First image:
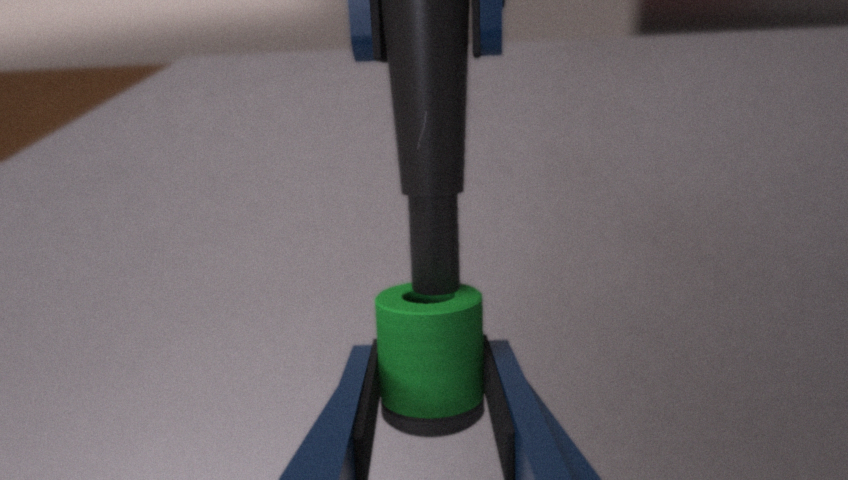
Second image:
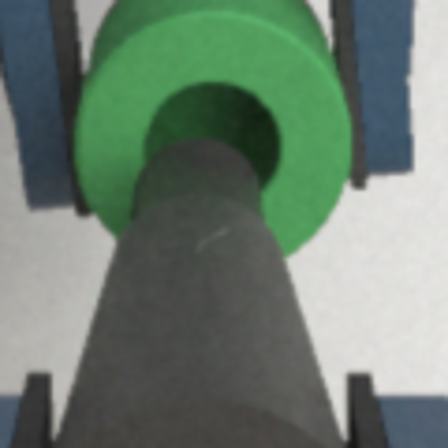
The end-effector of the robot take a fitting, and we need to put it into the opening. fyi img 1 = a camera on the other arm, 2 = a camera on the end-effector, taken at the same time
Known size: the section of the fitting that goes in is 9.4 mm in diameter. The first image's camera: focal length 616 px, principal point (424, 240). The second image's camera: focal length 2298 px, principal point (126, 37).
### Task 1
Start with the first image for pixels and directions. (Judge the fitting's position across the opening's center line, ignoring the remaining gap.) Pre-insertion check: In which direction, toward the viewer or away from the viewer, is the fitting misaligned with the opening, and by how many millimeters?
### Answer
Away from the viewer, 3.6 mm
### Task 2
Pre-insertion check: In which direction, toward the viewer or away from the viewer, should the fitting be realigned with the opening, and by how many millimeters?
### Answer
Toward the viewer, 3.6 mm
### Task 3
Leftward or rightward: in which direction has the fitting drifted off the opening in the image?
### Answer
Rightward
